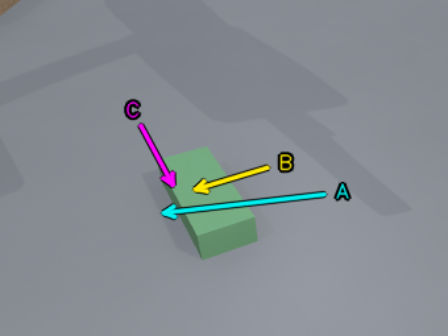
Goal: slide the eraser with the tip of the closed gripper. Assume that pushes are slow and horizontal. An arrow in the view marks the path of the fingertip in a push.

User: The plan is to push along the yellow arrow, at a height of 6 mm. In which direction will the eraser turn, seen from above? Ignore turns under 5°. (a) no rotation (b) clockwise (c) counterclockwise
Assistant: c
